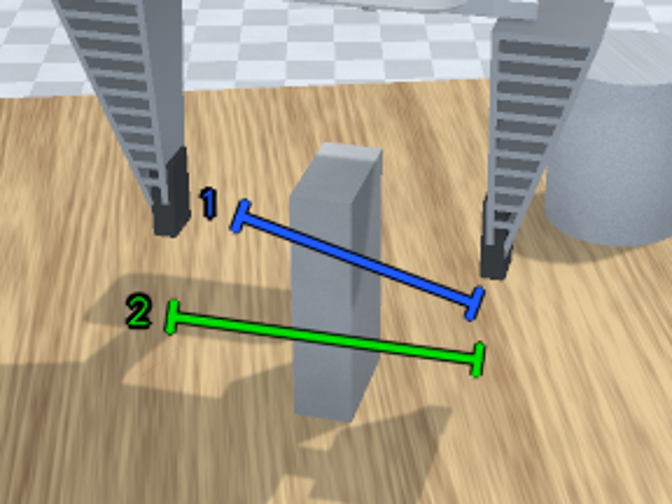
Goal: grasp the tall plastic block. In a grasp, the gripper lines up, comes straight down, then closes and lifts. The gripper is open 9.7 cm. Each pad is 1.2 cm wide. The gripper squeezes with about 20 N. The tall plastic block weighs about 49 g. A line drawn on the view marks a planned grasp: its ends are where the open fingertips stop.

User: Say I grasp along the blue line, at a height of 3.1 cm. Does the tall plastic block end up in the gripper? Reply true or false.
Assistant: false
